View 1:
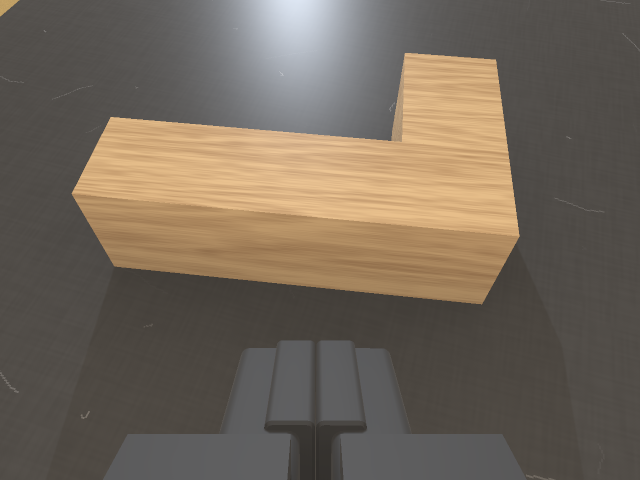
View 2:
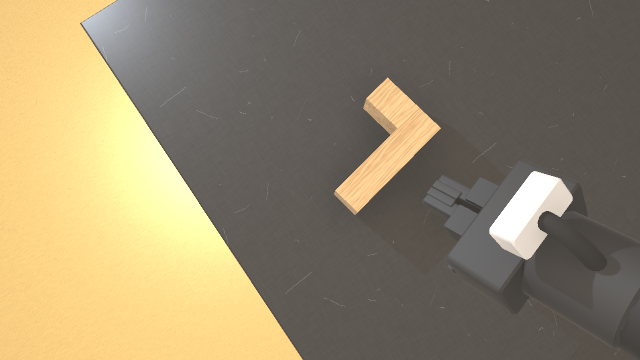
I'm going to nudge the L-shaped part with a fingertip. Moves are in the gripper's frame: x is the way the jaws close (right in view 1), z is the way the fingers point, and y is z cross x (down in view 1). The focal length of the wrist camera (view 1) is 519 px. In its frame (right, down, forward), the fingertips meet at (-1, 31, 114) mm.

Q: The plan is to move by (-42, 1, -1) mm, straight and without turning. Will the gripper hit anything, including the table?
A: No
